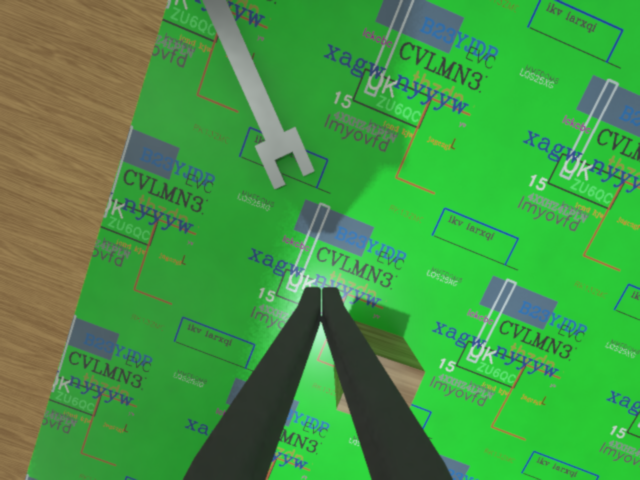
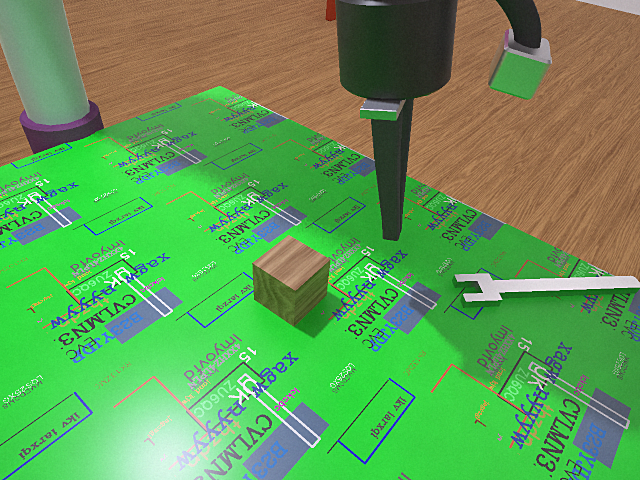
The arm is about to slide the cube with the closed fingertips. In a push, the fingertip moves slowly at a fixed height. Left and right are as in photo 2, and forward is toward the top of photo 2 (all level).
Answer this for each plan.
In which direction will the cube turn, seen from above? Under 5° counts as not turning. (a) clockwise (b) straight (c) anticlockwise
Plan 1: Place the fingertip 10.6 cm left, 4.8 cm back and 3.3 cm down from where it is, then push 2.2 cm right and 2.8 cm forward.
b
